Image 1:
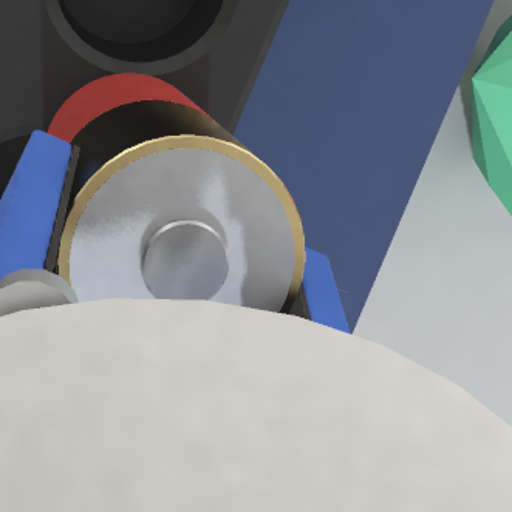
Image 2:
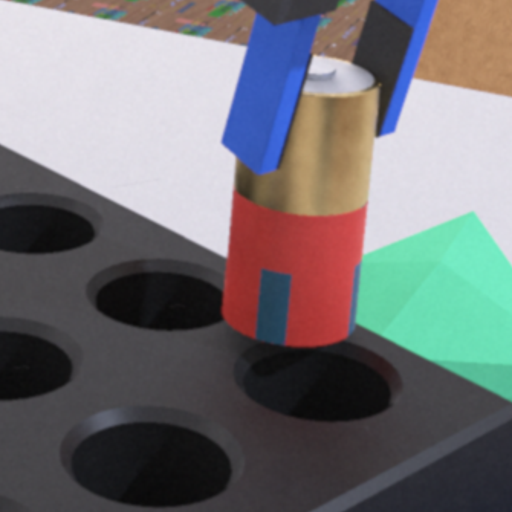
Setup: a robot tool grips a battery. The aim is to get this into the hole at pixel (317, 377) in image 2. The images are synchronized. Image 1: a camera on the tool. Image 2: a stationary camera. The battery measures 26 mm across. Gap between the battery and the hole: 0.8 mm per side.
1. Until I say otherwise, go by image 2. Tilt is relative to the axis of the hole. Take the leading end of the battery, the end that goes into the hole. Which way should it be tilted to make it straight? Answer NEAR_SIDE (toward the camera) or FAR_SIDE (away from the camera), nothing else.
FAR_SIDE

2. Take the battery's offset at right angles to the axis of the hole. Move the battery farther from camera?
No

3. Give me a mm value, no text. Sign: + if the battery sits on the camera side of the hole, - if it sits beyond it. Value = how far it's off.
-16.4

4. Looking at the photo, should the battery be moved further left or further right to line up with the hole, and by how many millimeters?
Further right, 6.4 mm

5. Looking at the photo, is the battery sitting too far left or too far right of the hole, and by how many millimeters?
Too far left, 6.4 mm
